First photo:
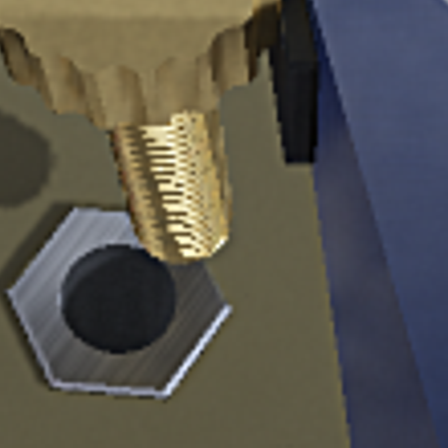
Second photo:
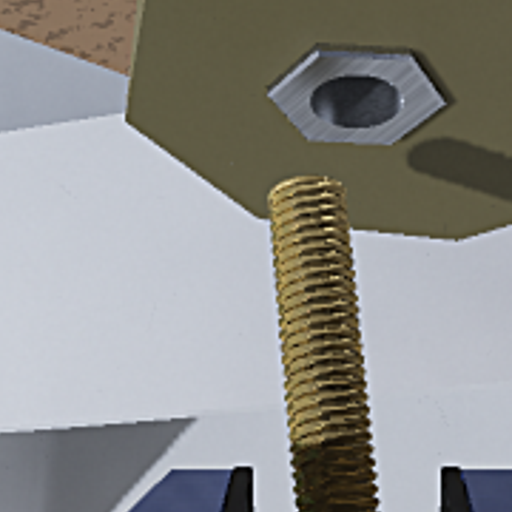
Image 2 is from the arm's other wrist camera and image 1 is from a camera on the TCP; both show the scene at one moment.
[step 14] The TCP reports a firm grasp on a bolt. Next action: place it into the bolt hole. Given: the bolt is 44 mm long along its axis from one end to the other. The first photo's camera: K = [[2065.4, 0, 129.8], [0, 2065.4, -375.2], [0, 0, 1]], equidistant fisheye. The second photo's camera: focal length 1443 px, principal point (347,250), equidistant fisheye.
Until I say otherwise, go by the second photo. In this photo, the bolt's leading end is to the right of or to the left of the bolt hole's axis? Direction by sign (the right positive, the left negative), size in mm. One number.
-4.9
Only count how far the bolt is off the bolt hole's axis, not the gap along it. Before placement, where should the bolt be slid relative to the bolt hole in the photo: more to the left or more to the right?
It should be slid more to the right.
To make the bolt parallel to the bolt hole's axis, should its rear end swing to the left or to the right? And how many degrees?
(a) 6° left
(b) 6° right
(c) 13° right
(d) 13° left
a
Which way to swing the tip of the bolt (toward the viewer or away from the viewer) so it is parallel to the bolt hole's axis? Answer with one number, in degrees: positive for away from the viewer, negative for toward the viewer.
3
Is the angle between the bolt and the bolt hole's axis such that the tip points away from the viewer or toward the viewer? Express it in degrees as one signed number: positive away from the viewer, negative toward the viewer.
-3
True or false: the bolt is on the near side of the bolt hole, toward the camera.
False
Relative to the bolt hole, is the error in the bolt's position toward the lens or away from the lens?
Away from the lens
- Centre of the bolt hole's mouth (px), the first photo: (118,298)
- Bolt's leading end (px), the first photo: (182,218)
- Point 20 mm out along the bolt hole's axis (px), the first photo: (116,214)
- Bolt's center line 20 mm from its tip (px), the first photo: (160,108)
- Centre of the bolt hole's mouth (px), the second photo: (356,102)
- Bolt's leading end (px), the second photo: (306,193)
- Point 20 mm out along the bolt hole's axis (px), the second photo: (357,278)
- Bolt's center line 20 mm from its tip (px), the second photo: (324,379)
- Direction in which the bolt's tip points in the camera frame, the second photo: [-0.10, -0.89, 0.44]
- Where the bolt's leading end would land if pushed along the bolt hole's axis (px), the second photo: (307,124)
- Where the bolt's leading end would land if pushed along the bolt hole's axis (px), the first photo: (180,253)
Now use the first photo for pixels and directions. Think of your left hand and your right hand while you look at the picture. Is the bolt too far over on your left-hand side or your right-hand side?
It's too far over on the right-hand side.
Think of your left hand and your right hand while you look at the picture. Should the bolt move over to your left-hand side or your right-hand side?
It should move over to the left-hand side.
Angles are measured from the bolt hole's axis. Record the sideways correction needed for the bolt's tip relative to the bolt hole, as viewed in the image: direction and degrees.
Left, 6°
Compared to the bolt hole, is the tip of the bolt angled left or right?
Right.
